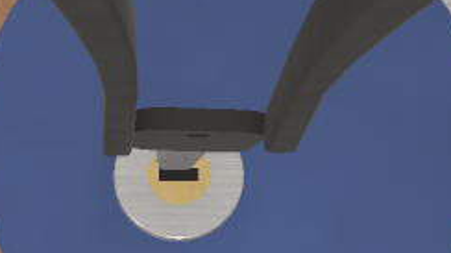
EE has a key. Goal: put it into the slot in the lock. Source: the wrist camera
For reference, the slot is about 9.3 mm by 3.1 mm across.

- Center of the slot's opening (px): (178, 174)
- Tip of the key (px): (170, 164)
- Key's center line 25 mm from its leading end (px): (181, 148)
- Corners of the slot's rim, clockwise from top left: (159, 168), (198, 168), (198, 180), (159, 180)
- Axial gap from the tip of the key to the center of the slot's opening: 0.4 mm
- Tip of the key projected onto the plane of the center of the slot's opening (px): (169, 165)
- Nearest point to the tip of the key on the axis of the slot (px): (179, 173)

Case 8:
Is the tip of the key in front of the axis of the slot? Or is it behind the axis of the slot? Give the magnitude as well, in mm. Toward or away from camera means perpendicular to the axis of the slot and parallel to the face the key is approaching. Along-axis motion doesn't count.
Behind, 1.6 mm

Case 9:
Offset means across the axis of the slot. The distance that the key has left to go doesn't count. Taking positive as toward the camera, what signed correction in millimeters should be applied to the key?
+1.6 mm

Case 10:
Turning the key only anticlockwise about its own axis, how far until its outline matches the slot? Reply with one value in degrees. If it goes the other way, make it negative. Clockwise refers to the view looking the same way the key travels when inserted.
2

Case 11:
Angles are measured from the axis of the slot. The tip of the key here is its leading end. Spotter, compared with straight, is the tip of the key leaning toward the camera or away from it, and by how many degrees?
Away from the camera, 14°

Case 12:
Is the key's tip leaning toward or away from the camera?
It's leaning away from the camera.
